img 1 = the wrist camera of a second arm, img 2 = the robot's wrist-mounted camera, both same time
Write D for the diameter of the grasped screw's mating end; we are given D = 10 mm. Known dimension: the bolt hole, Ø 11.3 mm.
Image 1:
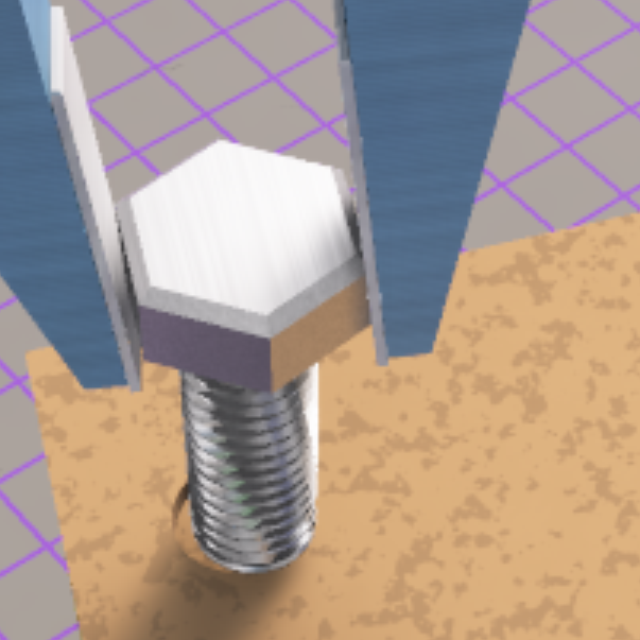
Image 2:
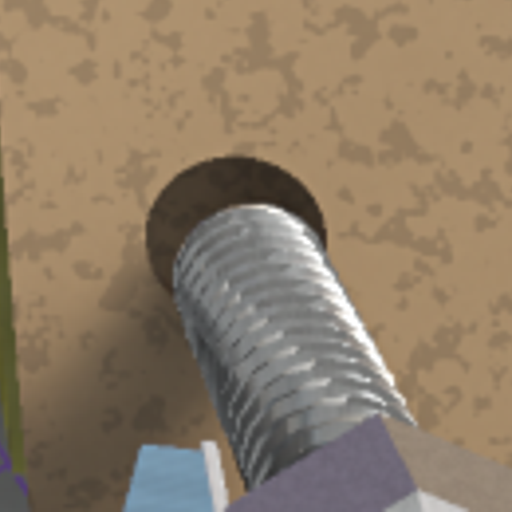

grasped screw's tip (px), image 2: (247, 272)
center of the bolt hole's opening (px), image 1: (243, 512)
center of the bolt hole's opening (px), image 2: (235, 239)
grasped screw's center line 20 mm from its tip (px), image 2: (341, 482)
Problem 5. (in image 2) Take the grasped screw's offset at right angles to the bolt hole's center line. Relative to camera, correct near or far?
Near
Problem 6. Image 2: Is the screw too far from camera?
Yes
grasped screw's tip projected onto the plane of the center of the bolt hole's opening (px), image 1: (255, 530)
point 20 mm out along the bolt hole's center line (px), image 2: (286, 437)
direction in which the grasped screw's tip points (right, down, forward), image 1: [-0.05, 0.52, 0.86]
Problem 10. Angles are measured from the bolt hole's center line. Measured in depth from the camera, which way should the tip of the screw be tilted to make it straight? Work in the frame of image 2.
Away from the camera
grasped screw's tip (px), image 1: (254, 525)
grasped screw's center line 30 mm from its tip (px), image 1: (244, 263)
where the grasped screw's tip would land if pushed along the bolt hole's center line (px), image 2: (246, 267)
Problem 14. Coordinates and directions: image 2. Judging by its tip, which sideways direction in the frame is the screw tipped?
Left
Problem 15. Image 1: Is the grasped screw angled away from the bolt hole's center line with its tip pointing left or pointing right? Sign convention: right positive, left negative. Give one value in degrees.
-6
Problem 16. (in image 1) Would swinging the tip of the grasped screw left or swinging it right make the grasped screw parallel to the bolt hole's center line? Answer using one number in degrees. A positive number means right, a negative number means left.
6
